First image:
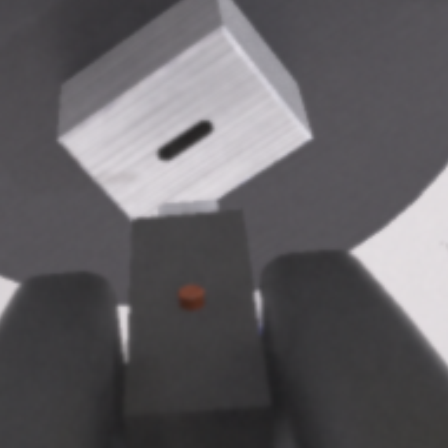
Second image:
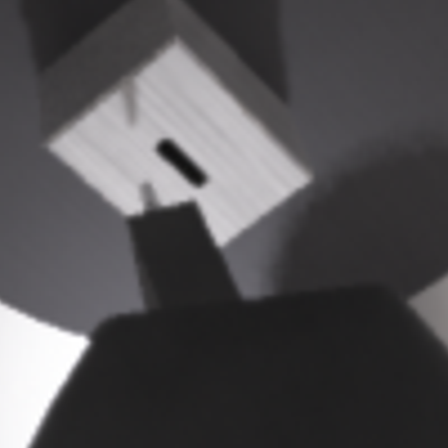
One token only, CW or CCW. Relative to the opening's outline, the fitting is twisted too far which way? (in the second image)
CW
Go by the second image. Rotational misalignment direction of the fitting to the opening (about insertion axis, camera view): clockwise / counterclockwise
clockwise
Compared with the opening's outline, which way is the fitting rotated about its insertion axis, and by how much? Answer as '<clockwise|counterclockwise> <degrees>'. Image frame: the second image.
clockwise 32
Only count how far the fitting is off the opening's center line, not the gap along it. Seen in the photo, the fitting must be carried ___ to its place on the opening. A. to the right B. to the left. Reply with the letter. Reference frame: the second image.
A
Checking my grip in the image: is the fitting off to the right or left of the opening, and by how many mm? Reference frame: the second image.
Left, 3.2 mm
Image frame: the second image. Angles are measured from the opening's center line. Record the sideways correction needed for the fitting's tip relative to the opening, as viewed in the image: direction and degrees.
Right, 7°
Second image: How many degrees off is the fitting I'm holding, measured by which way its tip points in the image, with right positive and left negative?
-7°
